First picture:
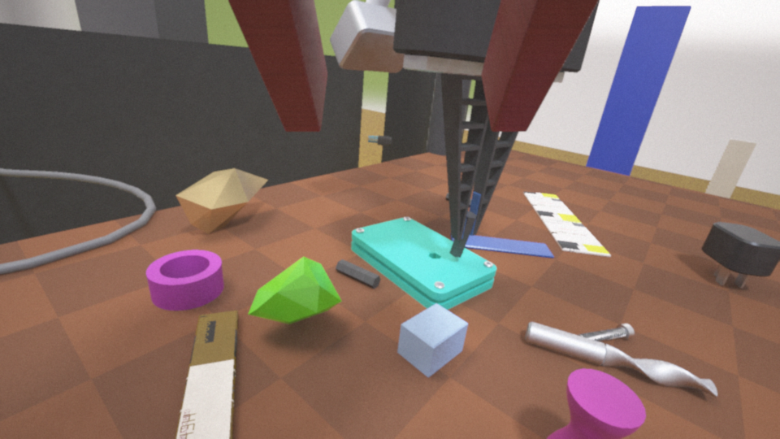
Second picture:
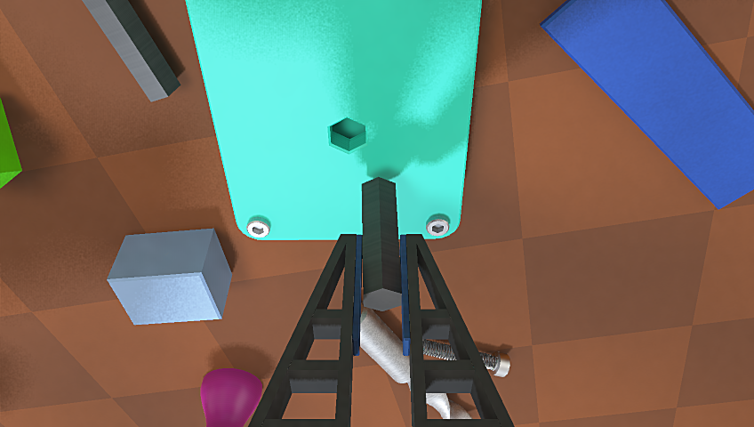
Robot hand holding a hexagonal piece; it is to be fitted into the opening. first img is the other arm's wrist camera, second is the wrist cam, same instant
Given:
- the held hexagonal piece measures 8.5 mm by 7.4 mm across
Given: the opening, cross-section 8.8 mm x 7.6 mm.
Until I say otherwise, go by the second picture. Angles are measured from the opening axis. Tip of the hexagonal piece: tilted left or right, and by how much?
Left by 2°
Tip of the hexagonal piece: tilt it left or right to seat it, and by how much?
Right by 2°
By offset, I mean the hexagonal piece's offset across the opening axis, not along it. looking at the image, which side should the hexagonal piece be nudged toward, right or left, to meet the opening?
left
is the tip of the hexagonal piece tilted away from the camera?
no
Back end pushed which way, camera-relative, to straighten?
Toward the camera.
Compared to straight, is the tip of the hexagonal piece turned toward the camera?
Yes
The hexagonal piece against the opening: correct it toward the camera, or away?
toward the camera
